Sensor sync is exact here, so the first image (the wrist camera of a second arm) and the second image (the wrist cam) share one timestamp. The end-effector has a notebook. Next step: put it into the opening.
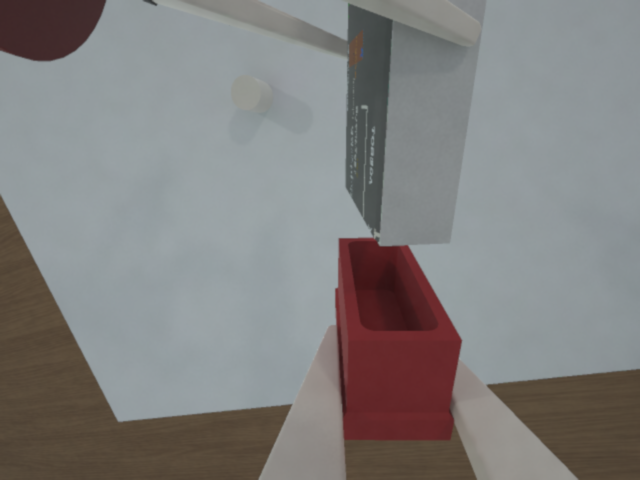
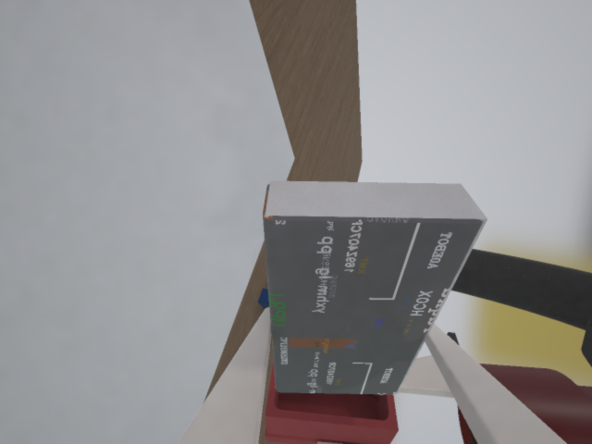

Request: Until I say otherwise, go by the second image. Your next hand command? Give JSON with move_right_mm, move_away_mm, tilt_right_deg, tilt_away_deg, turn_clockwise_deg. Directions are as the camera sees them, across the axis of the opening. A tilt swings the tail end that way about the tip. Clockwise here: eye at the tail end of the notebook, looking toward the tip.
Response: {"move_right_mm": -0.1, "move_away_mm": 0.9, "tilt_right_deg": 0, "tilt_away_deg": 0, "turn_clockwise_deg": 4}
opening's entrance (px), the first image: (383, 275)
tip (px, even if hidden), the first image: (385, 208)
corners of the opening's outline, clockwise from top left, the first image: (347, 241), (396, 240), (442, 330), (361, 331)
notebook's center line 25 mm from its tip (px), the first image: (390, 134)
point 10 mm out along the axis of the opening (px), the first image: (385, 251)
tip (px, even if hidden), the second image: (334, 374)
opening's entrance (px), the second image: (330, 393)
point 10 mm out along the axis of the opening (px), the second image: (332, 386)
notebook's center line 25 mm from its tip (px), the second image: (339, 350)
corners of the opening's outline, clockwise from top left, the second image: (278, 368), (384, 378), (390, 421), (273, 408)
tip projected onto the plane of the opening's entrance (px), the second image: (330, 394)
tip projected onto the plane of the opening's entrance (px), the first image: (381, 275)
